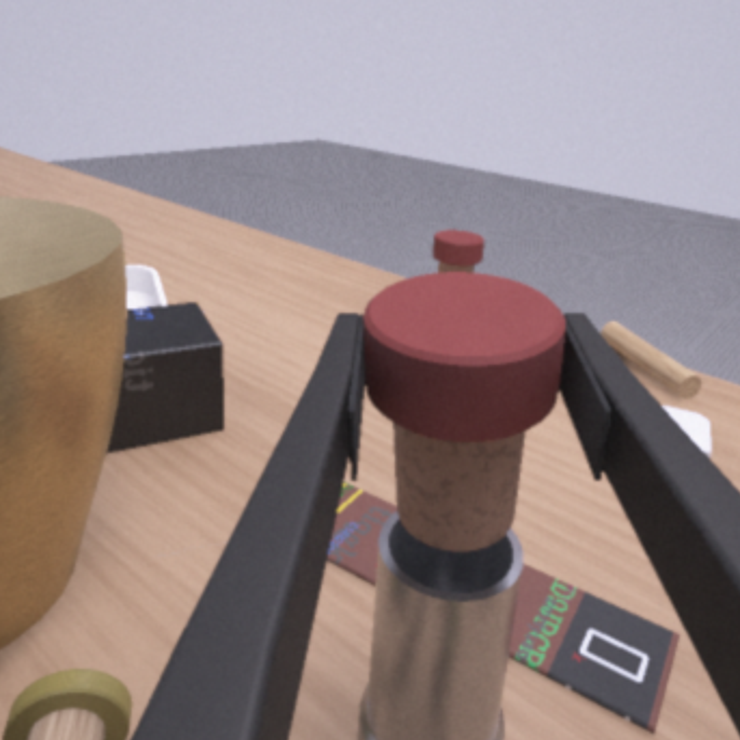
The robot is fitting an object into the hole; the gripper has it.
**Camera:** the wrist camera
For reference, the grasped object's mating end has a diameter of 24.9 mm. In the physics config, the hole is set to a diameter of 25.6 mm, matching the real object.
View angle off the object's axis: 48 deg
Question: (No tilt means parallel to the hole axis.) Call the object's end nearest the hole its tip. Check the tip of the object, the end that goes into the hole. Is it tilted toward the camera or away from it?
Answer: Away from it
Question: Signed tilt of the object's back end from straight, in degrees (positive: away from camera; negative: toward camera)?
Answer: -5°
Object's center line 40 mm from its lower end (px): [462, 327]
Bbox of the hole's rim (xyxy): [388, 504, 513, 593]
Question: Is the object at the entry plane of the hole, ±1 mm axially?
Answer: No
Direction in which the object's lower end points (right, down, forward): [0.00, 0.92, 0.38]
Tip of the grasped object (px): [455, 505]
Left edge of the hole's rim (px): [389, 535]
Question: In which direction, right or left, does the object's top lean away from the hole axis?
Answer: Left
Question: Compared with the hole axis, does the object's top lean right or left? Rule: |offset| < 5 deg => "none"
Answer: none
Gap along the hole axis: 1.0 cm
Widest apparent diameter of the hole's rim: 127 px
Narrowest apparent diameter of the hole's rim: 86 px
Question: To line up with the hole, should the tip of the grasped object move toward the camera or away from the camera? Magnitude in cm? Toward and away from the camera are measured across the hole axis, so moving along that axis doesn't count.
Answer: 0.0 cm
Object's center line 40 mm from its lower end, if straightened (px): [476, 320]
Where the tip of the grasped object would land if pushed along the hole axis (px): [451, 545]
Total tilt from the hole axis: 6 deg
